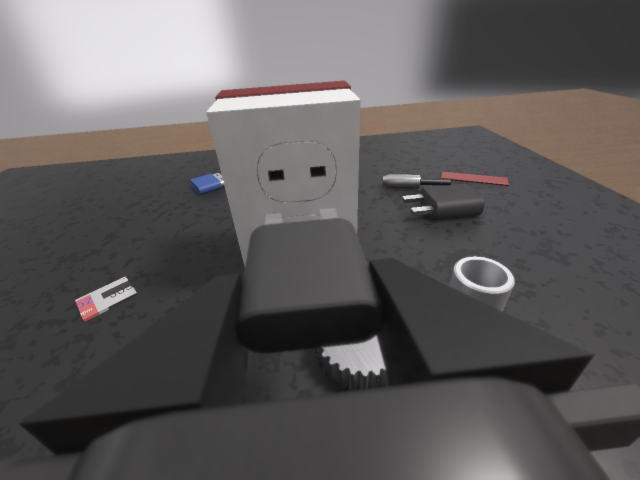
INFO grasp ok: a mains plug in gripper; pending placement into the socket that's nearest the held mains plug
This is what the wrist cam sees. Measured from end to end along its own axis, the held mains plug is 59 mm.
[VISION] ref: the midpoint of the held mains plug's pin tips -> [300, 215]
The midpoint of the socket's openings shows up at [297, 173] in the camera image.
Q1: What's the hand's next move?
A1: It's lined up and straight, so push it straight in.
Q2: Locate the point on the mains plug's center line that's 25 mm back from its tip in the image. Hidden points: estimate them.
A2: [304, 251]
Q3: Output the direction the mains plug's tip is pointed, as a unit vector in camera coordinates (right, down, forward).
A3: [-0.08, -0.57, 0.81]
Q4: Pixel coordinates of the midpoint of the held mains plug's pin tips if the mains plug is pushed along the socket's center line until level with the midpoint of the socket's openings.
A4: [297, 174]
